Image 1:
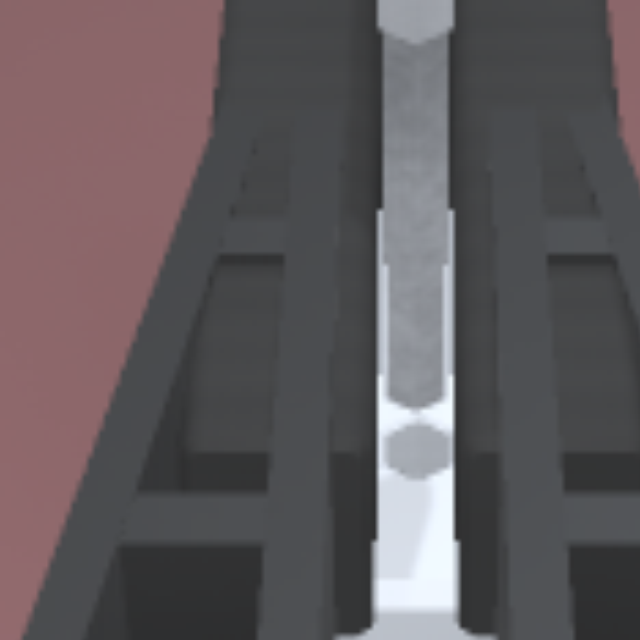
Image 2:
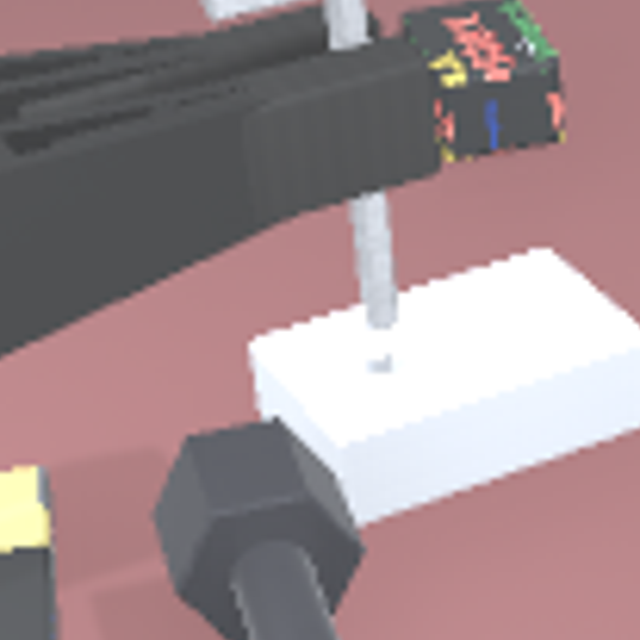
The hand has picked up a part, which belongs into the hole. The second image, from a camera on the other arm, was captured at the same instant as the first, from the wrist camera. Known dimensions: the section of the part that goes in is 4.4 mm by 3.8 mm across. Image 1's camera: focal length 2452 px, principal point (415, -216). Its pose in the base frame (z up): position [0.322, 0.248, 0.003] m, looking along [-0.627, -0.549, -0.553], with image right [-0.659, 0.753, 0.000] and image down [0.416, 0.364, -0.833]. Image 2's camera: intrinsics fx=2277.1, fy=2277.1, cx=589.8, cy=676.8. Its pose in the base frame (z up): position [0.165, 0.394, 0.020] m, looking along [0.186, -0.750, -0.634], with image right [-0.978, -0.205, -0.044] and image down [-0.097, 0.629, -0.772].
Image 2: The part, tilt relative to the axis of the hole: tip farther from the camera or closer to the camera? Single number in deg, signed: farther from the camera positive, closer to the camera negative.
0
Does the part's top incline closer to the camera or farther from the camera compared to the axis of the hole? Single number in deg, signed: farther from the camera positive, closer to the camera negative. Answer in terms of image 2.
0
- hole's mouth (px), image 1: (418, 446)
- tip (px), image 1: (415, 388)
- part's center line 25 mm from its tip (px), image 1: (415, 81)
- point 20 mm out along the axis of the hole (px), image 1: (418, 215)
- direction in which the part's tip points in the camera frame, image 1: [0.00, 0.83, 0.55]
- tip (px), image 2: (382, 322)
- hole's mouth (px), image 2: (388, 363)
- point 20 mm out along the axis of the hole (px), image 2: (369, 208)
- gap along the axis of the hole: 5.3 mm
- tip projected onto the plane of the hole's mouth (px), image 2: (387, 362)
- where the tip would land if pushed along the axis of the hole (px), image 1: (415, 447)
